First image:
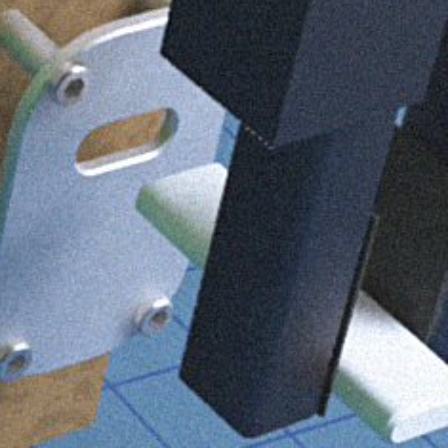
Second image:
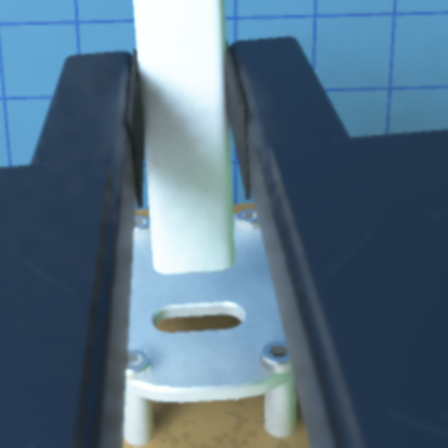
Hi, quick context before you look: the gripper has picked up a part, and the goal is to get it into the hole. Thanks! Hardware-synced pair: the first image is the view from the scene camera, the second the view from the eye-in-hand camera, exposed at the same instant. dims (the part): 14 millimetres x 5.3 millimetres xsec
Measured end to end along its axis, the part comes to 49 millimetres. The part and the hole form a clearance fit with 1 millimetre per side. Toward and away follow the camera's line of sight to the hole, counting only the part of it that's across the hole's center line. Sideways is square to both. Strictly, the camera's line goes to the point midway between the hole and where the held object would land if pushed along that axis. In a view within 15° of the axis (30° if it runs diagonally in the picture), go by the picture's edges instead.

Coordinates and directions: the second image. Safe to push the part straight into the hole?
Yes. It's lined up and straight, so guide it straight in.
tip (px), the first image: (176, 185)
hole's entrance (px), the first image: (127, 141)
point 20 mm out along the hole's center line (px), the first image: (224, 229)
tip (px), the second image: (194, 266)
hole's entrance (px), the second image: (197, 317)
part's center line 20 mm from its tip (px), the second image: (188, 160)
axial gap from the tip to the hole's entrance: 10.2 mm
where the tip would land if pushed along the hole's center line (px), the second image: (197, 317)
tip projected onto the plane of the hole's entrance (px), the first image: (127, 141)
